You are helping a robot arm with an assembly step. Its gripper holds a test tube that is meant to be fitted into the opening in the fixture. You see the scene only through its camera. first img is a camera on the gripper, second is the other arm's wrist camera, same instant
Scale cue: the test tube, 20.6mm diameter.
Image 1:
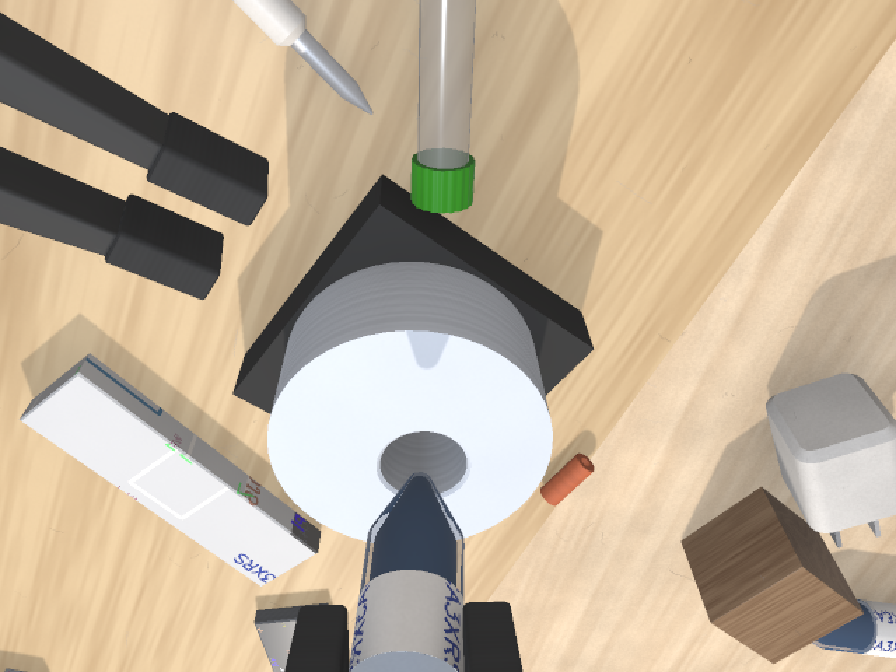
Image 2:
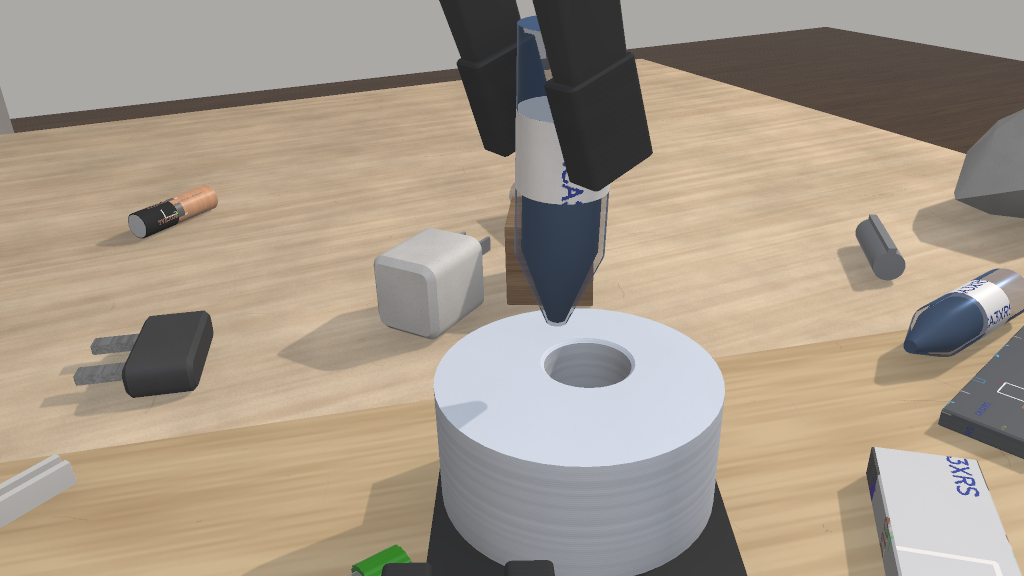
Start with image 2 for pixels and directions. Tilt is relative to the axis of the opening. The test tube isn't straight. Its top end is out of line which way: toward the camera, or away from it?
toward
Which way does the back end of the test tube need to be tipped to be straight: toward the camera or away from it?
The back end needs to be tipped away from the camera.
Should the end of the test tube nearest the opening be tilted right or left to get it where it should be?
right
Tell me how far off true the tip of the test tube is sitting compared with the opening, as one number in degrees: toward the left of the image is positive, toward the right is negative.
2.2°
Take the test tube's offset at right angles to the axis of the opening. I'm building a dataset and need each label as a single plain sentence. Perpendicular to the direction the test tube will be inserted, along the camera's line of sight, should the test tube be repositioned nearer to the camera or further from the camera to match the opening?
It should be repositioned further from the camera.
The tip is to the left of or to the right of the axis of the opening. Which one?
Left
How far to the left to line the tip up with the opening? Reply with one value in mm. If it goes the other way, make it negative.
-8
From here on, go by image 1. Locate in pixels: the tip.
[420, 480]
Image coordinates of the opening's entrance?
[423, 467]
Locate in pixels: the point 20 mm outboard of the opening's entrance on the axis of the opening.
[424, 526]
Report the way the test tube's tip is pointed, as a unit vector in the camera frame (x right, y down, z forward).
[0.02, -0.56, 0.83]
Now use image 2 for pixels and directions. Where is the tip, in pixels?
[556, 320]
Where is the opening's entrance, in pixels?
[587, 361]
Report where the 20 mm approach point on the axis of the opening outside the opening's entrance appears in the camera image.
[588, 291]
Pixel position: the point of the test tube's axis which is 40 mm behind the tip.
[563, 161]
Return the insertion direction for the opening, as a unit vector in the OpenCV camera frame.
[0.03, 0.90, 0.44]
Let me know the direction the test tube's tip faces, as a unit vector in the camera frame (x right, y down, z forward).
[-0.01, 0.88, 0.48]
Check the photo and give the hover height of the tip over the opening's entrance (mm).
16 mm
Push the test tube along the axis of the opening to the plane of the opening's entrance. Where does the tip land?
[556, 377]
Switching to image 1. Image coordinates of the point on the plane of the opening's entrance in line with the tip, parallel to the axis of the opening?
[419, 434]
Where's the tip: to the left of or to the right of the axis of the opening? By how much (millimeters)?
Left, 1 mm
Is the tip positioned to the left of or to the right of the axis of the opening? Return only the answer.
Left
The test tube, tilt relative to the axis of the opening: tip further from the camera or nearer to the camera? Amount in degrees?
Nearer, 0.2°
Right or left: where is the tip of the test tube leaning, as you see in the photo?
right
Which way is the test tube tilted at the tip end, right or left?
Right
